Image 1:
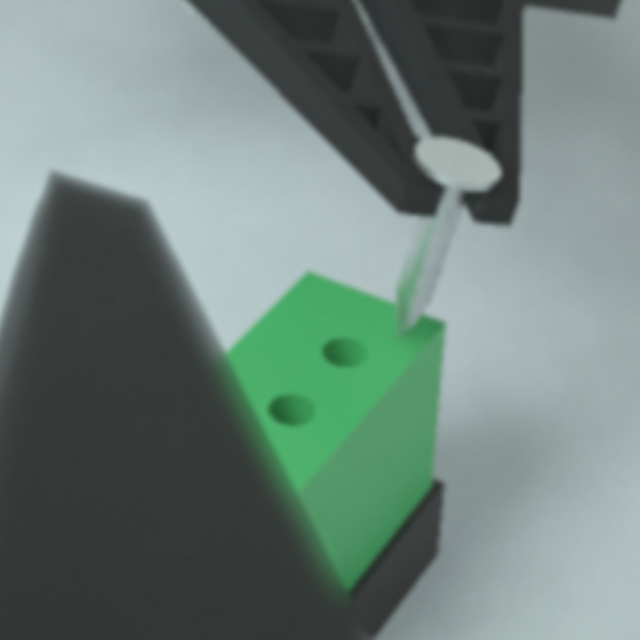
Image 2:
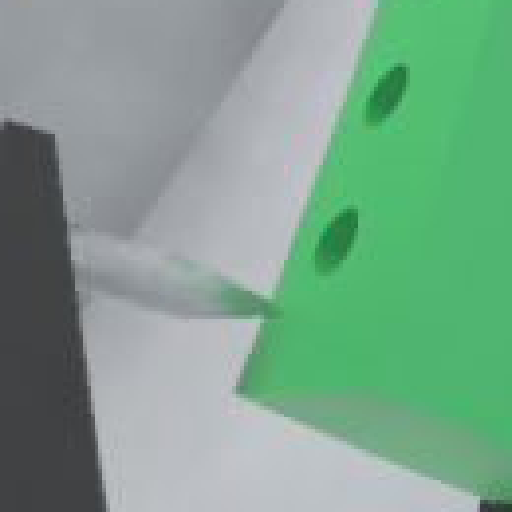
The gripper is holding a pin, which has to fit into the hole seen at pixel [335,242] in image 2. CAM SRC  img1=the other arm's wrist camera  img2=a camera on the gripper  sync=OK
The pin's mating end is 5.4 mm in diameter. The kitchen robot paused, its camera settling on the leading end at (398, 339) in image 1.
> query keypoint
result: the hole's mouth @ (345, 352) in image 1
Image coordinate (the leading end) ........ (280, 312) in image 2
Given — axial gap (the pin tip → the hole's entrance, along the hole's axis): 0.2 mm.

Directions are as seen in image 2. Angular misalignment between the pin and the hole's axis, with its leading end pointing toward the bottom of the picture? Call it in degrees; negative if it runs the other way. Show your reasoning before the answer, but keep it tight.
Leading end at (280, 312)
10 mm back along its center line: (173, 285)
If it were straight, that would be at (184, 265)
The difference has a component of 23.5 px toward the bottom of the picture
At about 11.46 px/mm, that's 23.5 / 11.46 = 2.1 mm
Its tail end leans asin(2.1 / 10) = 12° that way, so its leading end points toward the top of the picture
Answer: -12

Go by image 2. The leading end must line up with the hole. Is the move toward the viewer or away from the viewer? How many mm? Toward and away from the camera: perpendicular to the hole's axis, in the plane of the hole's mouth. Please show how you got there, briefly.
Image 2: leading end at (280, 312), hole at (335, 242)
Image 1: leading end at (398, 339), hole at (345, 352)
Let g be the gap along the axis, d the offset away from image 2's camera, and s the offset downward in image 2
s ≈ 7.7 mm
In image 2 it looks 1.3 mm out along the axis: 0.91 g + 0.41 d - 0.02 s = 1.3
In image 1 it looks 2.3 mm out along the axis: 0.79 g - 0.43 d + 0.44 s = 2.3
Solving: g = 0.3 mm, d = 3.0 mm
Answer: toward, 3.0 mm

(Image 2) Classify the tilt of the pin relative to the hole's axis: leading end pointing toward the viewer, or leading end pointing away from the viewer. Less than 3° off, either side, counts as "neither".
toward

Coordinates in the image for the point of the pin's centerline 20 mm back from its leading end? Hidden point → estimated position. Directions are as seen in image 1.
(437, 222)

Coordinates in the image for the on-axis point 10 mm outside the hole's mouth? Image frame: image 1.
(348, 295)

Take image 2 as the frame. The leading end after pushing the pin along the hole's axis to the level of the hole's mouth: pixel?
(282, 313)

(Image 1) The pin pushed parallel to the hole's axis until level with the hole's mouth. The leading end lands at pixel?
(398, 341)

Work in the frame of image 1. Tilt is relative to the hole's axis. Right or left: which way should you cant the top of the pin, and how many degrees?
Left, 12 degrees
